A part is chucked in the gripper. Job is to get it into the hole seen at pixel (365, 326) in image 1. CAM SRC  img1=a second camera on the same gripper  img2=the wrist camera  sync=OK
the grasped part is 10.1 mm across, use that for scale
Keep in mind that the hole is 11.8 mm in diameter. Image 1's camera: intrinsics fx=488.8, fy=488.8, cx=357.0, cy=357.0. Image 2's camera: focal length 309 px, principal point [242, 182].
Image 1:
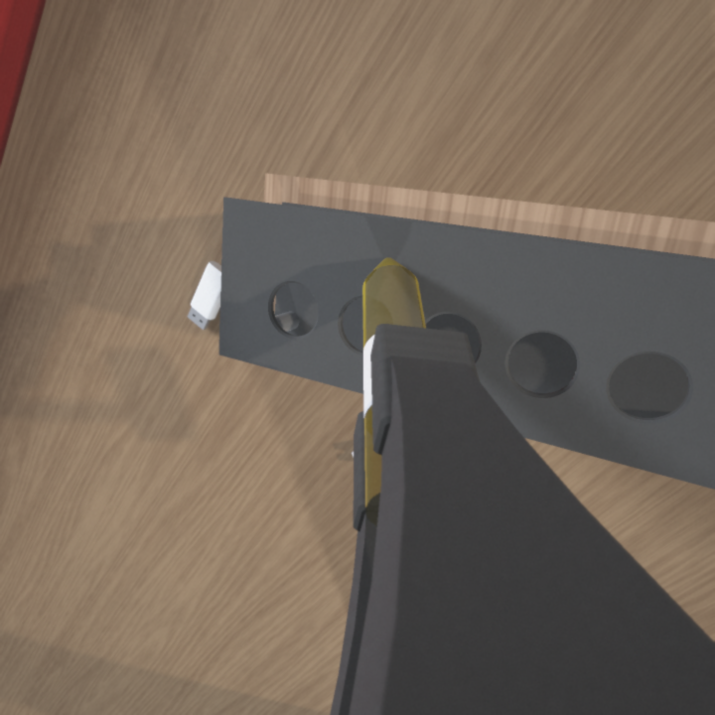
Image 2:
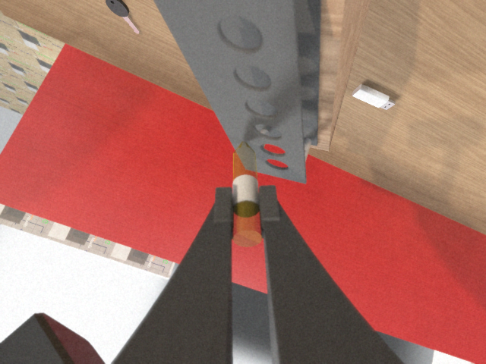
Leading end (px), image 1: [388, 263]
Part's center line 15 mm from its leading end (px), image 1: [392, 309]
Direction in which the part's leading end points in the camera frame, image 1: [0.00, -0.66, 0.75]
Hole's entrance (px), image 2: [272, 150]
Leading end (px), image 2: [243, 143]
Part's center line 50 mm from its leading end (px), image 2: [247, 231]
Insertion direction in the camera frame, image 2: [0.32, -0.91, 0.26]
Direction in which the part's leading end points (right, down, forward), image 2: [-0.02, -0.71, 0.70]
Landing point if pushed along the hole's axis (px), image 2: [244, 141]
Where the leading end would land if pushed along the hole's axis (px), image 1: [389, 263]
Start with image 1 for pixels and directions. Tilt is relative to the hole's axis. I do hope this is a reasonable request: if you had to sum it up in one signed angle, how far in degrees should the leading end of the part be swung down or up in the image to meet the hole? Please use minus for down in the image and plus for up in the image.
-33°
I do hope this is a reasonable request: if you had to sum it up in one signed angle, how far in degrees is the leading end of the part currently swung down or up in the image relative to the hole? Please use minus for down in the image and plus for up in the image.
+33°
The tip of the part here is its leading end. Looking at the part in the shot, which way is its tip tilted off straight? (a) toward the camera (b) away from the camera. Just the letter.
b
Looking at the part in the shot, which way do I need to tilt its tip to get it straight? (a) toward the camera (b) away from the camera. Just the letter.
a
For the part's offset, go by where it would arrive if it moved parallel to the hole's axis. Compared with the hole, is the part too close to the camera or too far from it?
Too close
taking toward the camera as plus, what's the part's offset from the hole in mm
+9.3 mm
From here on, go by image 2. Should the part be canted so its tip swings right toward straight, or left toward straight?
Right
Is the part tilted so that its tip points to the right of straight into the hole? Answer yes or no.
no
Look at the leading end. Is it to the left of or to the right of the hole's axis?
Left
